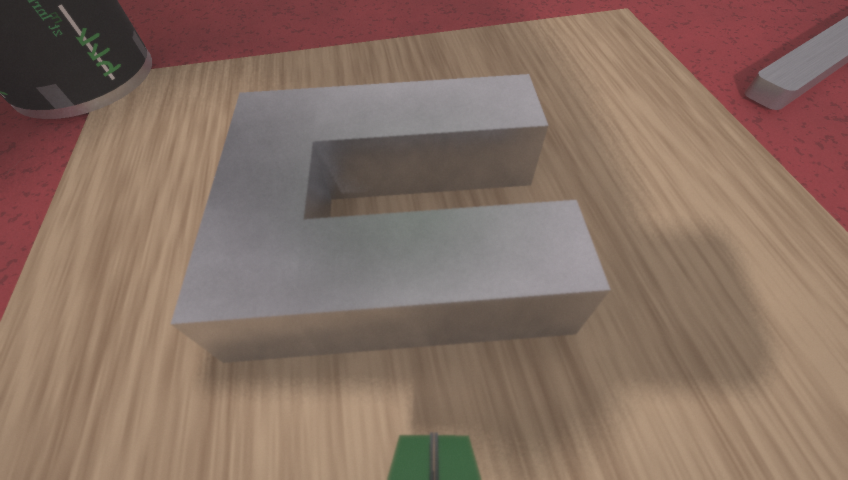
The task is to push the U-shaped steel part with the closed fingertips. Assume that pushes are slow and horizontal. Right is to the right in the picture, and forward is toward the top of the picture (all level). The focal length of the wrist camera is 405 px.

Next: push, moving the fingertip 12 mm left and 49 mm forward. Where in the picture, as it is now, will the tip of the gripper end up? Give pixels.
(390, 269)

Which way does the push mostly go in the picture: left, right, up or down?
up

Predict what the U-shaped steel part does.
It slides along with almost no turn.

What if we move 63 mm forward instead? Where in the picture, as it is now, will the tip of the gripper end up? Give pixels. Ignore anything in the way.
(431, 229)
